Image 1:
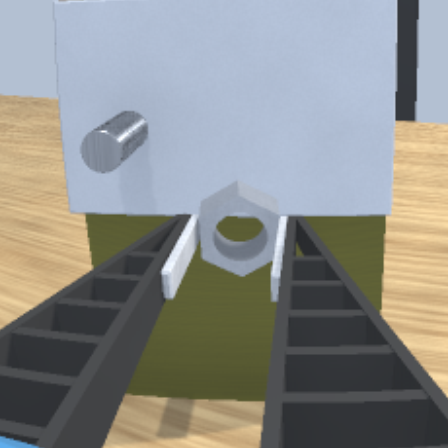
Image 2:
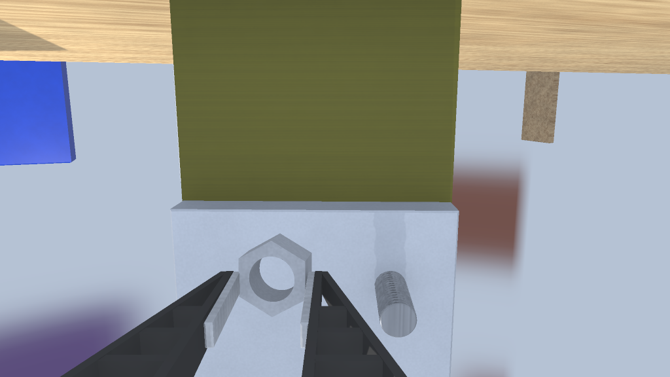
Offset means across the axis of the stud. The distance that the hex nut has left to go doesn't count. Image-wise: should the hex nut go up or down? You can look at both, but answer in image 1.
Up
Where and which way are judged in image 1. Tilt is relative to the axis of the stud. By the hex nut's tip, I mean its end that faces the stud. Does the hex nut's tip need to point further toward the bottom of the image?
Yes
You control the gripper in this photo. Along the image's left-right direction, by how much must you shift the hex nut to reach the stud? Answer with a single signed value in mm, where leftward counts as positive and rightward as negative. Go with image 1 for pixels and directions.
+30 mm
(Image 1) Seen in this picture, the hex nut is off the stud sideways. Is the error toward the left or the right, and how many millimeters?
Toward the right, 30 mm
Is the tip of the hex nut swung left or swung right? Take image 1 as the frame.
It's swung left.
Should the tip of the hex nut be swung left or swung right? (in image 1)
It should be swung right.
